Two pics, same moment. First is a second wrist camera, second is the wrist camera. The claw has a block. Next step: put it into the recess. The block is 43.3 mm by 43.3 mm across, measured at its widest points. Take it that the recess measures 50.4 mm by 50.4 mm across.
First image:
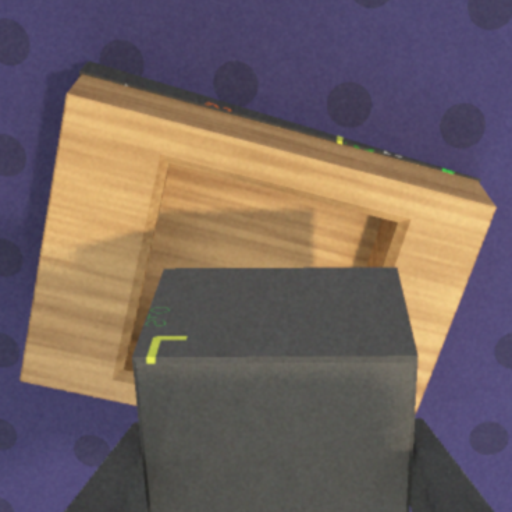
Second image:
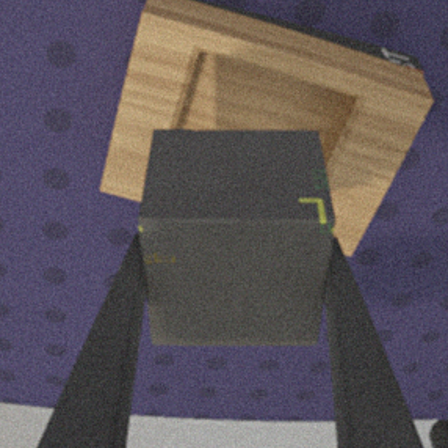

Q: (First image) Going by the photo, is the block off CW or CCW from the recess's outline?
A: It's off 16° CCW.

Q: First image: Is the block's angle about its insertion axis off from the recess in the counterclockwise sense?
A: Yes.

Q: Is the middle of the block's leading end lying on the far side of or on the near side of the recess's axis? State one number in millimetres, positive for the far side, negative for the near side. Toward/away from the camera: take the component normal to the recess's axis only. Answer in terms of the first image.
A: 2

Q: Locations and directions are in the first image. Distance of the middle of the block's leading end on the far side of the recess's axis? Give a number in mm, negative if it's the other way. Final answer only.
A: 2

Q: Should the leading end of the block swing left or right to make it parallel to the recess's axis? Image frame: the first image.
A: left

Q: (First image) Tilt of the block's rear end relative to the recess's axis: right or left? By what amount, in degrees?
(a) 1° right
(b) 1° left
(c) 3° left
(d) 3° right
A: c
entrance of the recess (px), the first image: (256, 302)
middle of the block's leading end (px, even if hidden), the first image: (282, 369)
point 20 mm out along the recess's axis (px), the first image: (256, 343)
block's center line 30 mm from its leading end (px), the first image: (278, 453)
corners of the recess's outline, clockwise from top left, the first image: (168, 166), (399, 225), (332, 420), (122, 374)
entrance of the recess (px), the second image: (254, 144)
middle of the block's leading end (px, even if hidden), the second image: (234, 193)
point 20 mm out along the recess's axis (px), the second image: (253, 182)
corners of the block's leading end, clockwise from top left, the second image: (156, 130), (315, 130), (303, 248), (164, 248)
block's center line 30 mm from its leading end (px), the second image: (235, 269)
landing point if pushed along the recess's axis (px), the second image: (238, 139)
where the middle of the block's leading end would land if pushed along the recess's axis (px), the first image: (279, 308)
